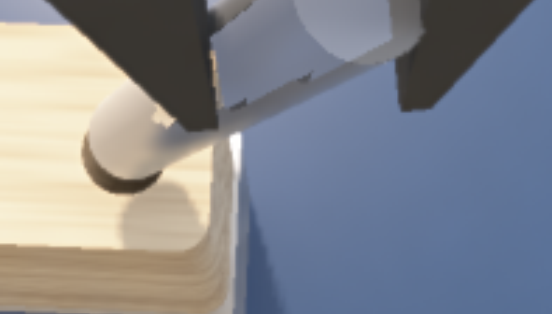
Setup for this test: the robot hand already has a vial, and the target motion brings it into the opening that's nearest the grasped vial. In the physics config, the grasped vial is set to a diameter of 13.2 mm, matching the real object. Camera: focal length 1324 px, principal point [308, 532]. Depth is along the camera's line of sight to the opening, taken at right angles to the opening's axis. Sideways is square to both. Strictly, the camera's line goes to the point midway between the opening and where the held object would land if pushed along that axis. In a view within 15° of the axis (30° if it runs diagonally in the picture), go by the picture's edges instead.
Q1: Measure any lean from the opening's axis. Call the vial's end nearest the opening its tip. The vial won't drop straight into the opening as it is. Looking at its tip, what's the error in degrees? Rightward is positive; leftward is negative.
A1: -13°

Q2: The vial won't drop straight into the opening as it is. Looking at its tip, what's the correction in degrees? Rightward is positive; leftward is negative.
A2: +13°

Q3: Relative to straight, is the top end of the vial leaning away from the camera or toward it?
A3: It leans 17 degrees toward the camera.

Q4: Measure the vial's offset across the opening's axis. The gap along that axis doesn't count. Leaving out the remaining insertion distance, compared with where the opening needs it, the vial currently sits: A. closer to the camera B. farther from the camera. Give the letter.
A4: A
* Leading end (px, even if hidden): [128, 137]
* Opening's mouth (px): [124, 152]
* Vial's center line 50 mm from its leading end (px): [207, 85]
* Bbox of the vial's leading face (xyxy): [91, 98, 165, 175]
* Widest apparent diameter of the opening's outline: 86 px
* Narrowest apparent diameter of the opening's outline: 85 px
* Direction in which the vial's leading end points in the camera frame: [-0.32, -0.15, 0.94]
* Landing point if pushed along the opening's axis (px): [137, 156]
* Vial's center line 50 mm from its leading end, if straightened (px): [73, 4]
